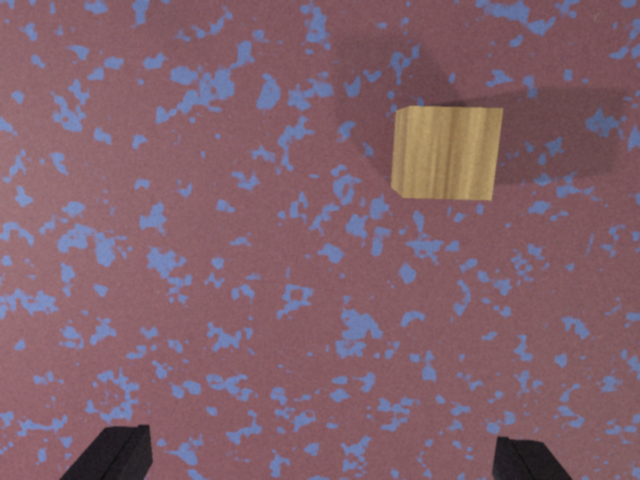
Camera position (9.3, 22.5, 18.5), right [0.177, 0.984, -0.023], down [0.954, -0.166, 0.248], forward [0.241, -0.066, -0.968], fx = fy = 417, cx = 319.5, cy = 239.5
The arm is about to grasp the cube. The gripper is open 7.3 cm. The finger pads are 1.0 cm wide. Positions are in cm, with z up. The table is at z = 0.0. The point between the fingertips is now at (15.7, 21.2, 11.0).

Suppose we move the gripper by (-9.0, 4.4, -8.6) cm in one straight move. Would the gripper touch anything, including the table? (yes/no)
no

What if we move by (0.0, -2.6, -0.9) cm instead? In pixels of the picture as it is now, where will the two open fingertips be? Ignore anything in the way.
(64, 428) and (368, 439)

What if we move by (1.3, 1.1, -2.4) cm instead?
(236, 414) and (503, 423)
